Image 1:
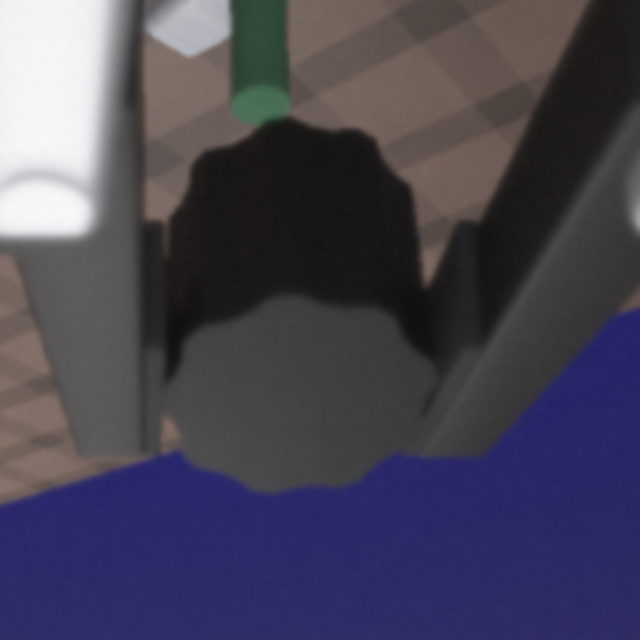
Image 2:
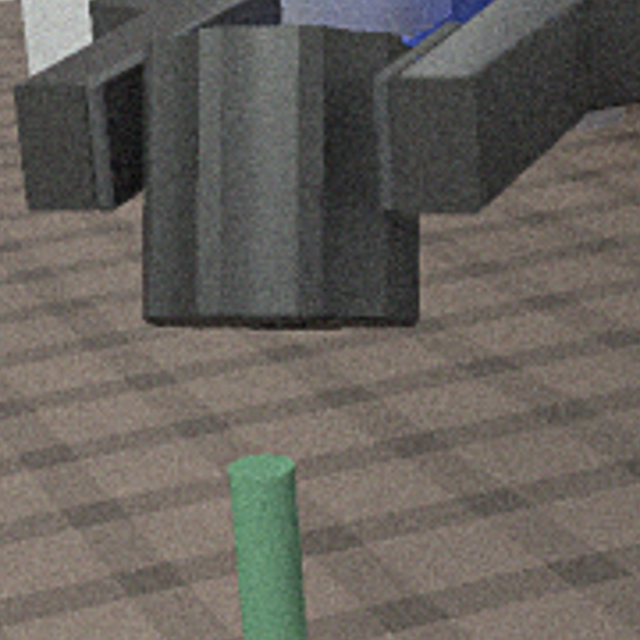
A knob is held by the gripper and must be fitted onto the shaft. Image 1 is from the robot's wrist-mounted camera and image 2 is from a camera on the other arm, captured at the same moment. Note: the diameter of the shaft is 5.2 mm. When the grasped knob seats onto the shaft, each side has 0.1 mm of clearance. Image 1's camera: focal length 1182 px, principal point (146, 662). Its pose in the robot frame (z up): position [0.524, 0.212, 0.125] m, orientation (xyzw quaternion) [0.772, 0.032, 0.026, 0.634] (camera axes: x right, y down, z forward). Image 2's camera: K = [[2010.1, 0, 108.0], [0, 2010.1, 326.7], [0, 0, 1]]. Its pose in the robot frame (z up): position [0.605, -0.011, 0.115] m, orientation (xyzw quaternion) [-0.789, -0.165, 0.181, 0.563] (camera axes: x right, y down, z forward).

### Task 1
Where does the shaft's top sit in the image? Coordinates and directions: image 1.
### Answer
(260, 105)
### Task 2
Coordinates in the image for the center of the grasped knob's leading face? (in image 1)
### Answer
(289, 226)
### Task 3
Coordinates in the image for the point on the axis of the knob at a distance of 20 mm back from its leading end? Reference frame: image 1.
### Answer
(296, 395)
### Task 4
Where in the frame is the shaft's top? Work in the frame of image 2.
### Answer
(261, 466)
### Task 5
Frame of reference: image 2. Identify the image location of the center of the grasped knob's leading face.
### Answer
(278, 325)
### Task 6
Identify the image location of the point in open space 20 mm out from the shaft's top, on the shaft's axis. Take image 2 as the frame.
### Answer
(240, 218)
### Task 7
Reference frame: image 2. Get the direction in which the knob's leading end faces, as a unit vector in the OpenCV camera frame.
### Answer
[-0.01, 1.00, -0.04]
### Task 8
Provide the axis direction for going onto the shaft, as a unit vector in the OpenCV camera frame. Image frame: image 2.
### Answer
[0.10, 0.95, 0.30]
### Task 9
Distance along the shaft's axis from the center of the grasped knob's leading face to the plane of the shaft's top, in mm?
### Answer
12 mm
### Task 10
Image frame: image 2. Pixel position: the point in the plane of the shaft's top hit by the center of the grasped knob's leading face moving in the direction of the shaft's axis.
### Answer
(289, 468)
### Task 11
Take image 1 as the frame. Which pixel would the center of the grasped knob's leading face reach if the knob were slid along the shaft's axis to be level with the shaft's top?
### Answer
(286, 105)
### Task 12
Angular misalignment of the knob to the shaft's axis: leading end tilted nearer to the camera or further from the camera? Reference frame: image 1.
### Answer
Further
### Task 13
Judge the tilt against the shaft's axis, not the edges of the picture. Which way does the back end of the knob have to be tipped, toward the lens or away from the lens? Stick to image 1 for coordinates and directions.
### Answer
Away from the lens
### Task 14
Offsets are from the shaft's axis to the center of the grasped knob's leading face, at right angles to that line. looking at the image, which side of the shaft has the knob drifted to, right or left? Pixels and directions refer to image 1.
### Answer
right
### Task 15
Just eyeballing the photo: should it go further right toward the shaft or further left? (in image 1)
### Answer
It should go further left.
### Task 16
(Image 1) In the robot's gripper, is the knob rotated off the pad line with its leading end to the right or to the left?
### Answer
Right
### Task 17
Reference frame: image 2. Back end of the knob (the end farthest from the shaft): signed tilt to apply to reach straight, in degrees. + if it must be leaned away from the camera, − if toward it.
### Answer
-20°
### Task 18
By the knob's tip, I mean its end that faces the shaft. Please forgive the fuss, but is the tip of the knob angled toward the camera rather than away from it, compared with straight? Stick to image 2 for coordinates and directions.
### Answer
Yes
